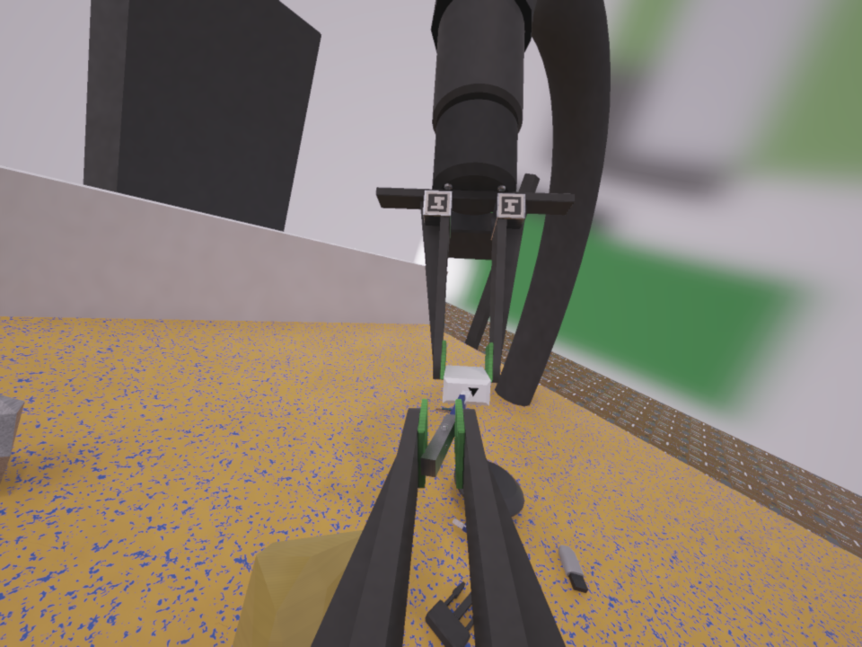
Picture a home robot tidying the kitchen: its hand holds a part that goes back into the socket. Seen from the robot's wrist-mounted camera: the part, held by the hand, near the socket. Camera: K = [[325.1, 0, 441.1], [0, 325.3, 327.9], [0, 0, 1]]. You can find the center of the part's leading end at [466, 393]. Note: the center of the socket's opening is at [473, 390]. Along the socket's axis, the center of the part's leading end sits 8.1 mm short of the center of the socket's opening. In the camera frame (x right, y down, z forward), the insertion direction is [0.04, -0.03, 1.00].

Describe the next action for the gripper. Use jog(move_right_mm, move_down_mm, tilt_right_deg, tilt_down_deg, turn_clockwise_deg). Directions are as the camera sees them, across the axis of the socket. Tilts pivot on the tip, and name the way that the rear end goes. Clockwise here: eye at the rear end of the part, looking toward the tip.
jog(3.7, 0.6, 14, -10, 1)
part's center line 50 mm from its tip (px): [439, 446]
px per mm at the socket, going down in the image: 1.9
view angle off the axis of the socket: 13°
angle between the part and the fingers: 16°
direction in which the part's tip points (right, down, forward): [0.27, -0.20, 0.94]
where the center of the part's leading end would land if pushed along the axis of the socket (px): [466, 389]
